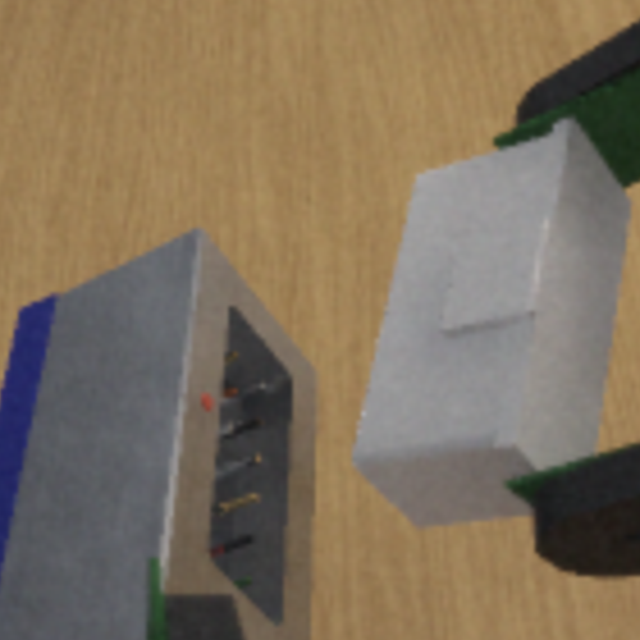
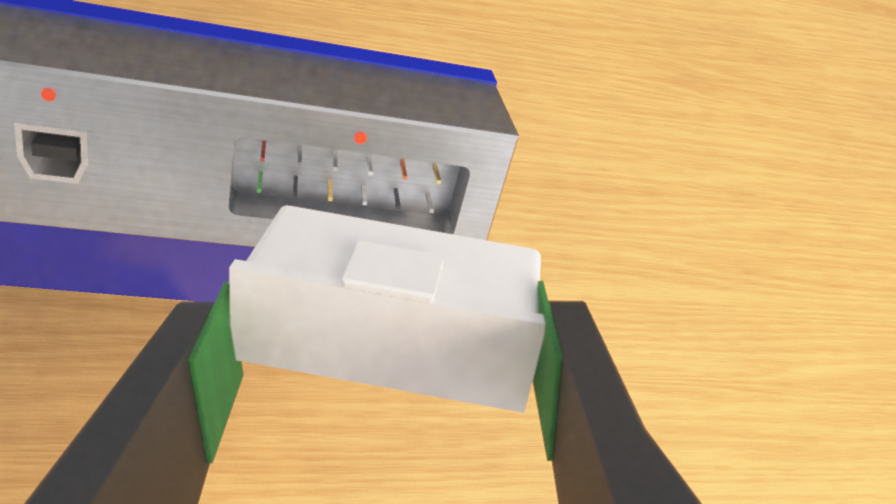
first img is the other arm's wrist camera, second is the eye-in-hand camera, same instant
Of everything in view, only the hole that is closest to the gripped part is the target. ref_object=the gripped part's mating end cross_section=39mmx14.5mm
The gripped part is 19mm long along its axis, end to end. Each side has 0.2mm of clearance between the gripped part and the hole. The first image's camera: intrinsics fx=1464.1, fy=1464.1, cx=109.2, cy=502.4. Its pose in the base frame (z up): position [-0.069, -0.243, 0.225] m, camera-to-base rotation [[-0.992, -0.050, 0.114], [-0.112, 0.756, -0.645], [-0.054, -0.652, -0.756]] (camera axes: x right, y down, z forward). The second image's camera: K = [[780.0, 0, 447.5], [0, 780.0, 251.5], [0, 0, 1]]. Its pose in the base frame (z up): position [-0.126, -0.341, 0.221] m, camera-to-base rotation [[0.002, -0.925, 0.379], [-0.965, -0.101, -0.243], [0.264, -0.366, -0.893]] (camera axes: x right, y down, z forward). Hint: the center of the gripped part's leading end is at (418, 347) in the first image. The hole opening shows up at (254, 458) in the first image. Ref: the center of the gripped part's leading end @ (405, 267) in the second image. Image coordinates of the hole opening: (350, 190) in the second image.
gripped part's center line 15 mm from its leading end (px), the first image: (544, 320)
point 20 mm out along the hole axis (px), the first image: (414, 396)
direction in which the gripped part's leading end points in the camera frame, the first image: [-0.73, 0.11, 0.68]
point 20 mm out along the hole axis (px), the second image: (356, 260)
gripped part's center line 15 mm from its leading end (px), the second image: (386, 326)
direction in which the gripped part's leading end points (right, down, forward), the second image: [0.12, -0.51, 0.85]
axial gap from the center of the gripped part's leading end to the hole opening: 20.6 mm
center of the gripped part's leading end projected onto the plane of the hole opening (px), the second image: (393, 196)
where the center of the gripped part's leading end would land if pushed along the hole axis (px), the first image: (257, 411)
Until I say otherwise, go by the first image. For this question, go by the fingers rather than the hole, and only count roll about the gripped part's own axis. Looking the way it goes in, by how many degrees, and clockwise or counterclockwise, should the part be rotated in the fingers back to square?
It should be rotated 7° counterclockwise back to square.
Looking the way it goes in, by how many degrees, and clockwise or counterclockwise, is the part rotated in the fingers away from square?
It's rotated 7° clockwise away from square.
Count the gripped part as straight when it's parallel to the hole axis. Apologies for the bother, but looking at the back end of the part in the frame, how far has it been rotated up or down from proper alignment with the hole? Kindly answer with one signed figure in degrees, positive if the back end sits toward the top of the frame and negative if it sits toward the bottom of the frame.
-9°
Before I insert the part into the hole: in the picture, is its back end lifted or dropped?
Dropped
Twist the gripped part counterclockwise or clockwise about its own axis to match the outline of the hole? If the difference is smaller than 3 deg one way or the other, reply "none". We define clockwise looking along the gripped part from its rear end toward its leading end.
clockwise
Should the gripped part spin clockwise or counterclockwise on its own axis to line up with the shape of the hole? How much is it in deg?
clockwise, 5 deg
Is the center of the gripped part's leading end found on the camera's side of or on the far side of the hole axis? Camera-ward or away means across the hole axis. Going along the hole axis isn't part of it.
far side
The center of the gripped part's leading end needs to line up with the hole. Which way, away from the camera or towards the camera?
towards
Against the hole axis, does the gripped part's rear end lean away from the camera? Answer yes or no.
no
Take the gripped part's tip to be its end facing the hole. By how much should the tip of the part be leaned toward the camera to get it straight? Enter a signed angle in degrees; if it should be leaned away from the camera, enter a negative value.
13°
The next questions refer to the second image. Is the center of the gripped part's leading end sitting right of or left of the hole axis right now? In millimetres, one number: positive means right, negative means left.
7.1
